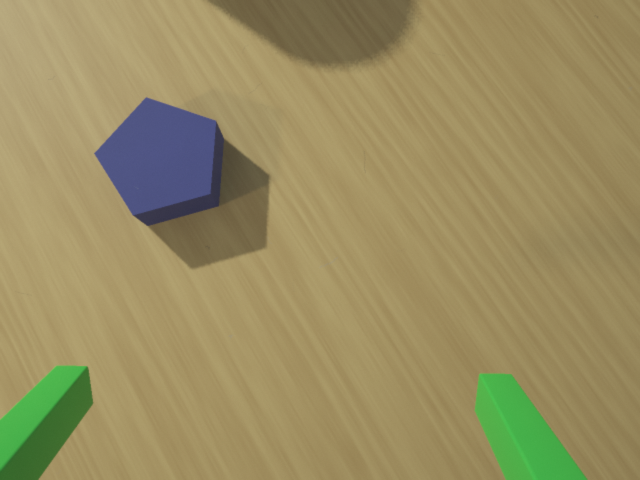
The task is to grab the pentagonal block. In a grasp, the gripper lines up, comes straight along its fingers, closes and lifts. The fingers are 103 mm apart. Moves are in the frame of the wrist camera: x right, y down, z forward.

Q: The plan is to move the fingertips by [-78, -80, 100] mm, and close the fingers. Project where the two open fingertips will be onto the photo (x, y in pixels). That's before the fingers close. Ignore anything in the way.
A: [17, 151] and [240, 154]

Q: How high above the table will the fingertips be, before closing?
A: 18 mm

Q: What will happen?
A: It's held firmly, and lifts cleanly.
